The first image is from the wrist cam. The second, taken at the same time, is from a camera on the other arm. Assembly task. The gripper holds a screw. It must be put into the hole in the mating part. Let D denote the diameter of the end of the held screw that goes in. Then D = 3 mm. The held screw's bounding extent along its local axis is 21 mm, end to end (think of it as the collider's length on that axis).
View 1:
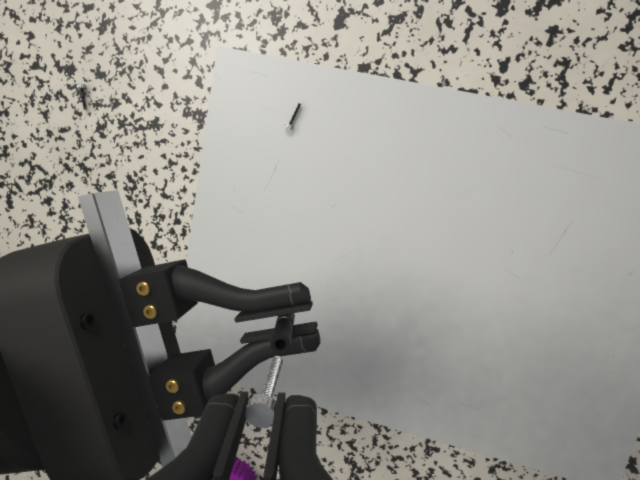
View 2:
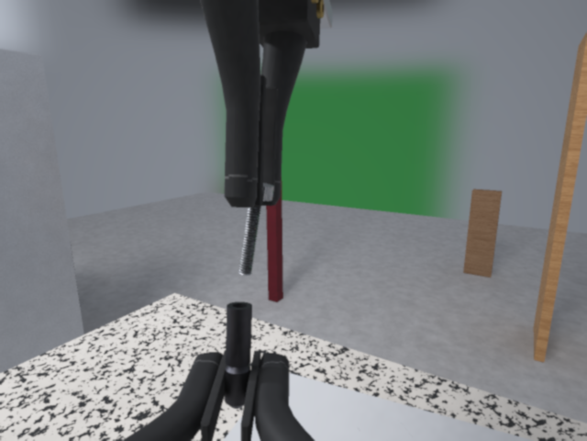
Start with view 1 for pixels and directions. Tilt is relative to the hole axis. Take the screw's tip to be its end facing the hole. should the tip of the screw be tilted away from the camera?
yes

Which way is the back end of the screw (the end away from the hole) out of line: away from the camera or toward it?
Away from the camera

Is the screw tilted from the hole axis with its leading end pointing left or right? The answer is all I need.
Right

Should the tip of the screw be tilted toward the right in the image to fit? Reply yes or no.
no

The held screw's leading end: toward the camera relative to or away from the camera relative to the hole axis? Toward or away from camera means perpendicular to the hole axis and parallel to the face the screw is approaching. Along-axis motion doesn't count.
Away
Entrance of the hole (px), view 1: (280, 344)
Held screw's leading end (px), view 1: (277, 360)
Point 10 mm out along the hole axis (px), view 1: (276, 360)
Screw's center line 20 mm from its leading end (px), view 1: (260, 413)
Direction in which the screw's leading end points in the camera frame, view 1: [0.10, -0.32, 0.94]
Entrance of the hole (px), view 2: (239, 305)
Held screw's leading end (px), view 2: (245, 273)
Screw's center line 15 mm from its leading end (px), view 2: (254, 209)
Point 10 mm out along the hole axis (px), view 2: (240, 262)
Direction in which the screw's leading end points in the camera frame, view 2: [-0.16, 0.97, 0.21]
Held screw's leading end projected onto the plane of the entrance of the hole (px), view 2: (244, 305)
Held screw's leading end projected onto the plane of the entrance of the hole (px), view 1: (280, 347)

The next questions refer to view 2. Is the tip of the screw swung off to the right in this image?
No.

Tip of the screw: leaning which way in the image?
Left

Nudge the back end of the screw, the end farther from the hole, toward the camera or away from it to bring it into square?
Away from it
